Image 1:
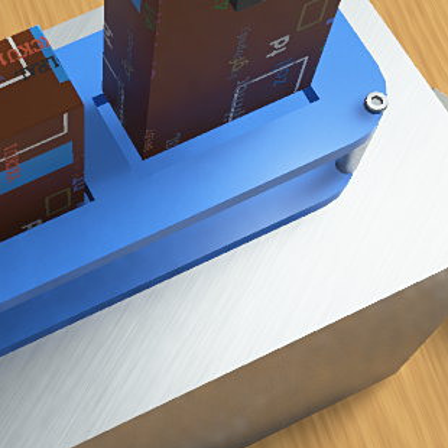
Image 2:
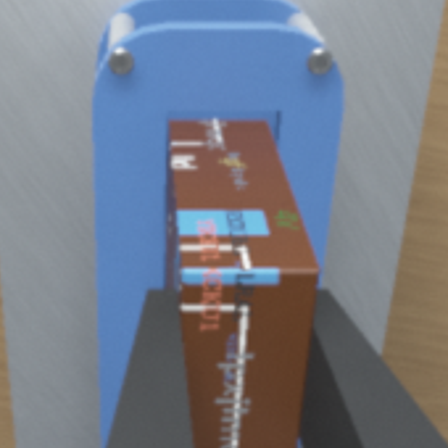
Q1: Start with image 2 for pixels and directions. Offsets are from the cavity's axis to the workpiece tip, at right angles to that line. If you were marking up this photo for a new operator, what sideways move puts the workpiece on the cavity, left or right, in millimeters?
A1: Right, 1.1 mm
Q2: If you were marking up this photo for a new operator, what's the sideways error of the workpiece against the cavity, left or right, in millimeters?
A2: Left, 1.1 mm
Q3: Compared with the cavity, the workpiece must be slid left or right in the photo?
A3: Right
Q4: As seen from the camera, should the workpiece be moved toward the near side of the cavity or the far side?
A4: far
